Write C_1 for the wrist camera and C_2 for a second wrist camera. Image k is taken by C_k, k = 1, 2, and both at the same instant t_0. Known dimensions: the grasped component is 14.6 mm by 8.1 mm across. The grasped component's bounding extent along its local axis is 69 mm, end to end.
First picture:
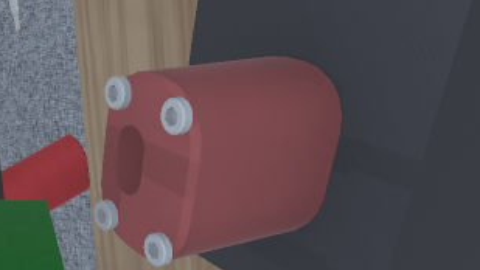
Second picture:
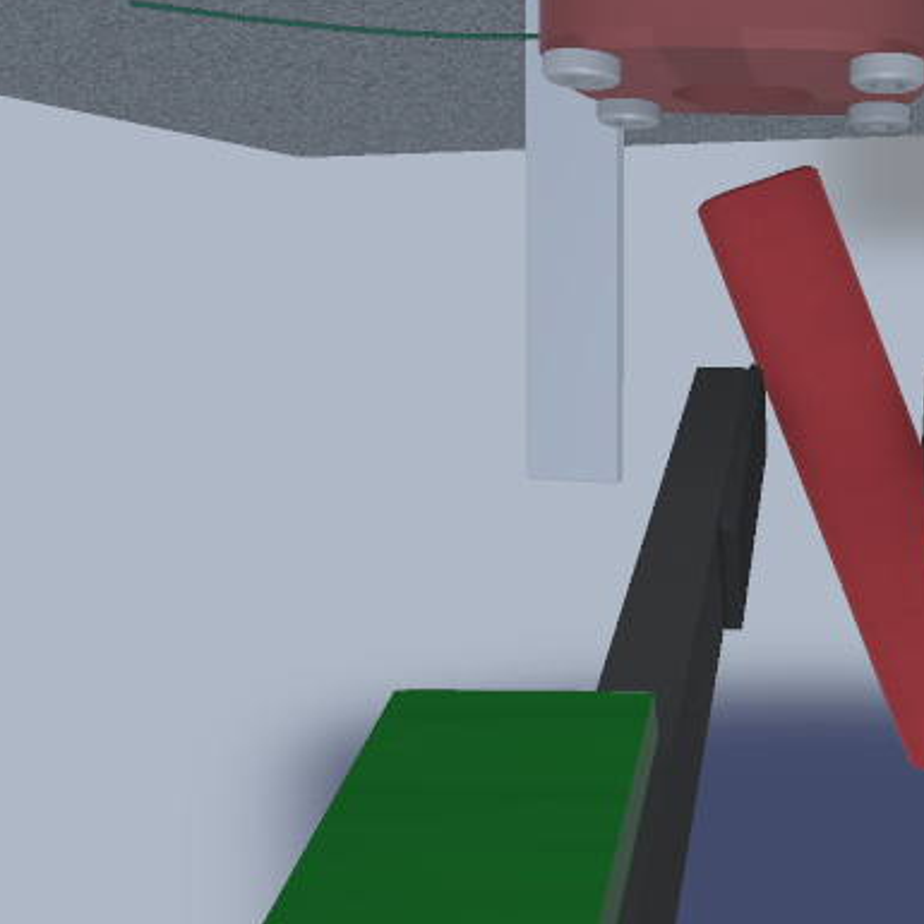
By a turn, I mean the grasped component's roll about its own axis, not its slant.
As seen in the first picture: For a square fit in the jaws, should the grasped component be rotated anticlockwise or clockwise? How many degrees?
anticlockwise, 14°

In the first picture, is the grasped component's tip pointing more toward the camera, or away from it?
away
